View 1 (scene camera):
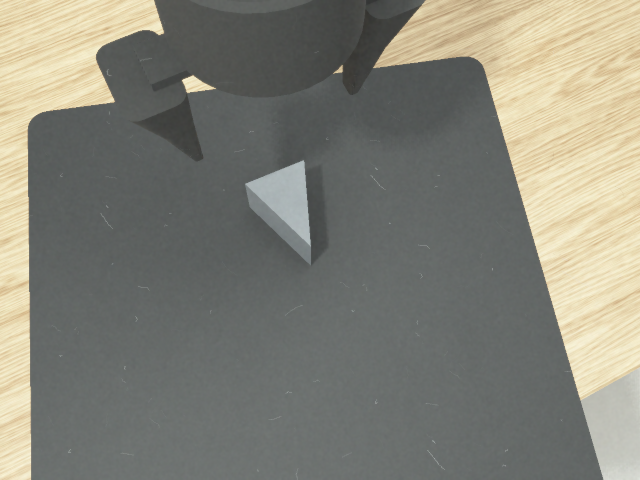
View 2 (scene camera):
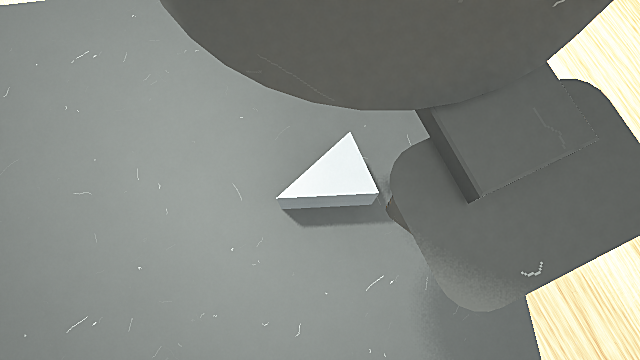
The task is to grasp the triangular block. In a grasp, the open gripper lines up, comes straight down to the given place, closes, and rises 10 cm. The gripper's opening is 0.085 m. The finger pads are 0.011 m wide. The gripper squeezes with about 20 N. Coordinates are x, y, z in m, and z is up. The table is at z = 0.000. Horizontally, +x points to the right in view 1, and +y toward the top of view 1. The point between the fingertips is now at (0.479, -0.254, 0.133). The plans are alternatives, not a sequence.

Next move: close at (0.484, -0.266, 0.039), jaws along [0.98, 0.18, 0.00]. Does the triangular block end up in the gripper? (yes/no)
no

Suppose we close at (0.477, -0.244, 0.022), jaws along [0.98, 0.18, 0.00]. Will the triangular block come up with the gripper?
Yes.

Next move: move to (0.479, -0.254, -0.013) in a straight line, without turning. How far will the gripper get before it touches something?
About 0.134 m
